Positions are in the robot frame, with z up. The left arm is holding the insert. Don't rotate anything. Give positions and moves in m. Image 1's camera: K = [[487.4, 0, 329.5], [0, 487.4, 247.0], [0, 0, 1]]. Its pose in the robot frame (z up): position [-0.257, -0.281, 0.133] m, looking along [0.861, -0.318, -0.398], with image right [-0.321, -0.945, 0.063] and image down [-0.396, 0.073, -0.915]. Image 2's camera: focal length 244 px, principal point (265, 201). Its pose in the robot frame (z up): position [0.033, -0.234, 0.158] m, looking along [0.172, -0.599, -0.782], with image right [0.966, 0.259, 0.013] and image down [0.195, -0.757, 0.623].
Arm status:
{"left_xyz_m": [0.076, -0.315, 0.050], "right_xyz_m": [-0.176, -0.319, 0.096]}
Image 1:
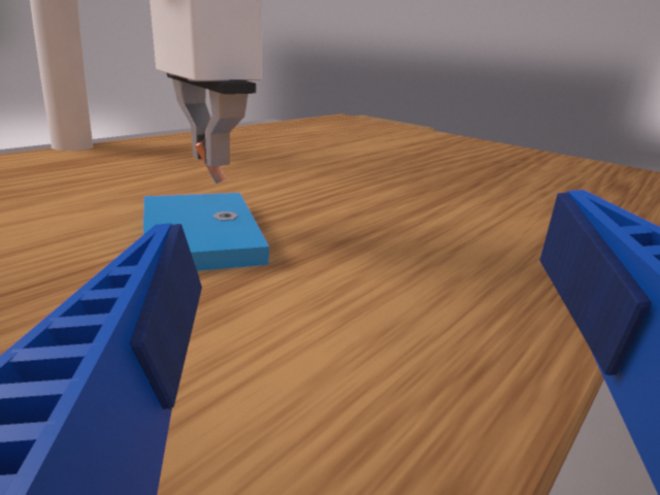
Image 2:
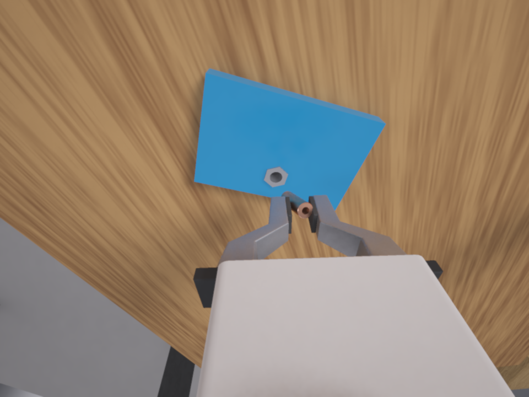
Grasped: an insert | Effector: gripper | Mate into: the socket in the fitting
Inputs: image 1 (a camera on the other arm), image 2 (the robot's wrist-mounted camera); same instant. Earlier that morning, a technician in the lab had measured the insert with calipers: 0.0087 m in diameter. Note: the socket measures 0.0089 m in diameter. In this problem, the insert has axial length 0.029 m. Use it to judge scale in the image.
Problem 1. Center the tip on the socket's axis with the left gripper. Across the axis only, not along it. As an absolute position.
[0.070, -0.317, 0.050]
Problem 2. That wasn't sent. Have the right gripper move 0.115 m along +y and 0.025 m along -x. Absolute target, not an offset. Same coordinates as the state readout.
[-0.201, -0.204, 0.096]
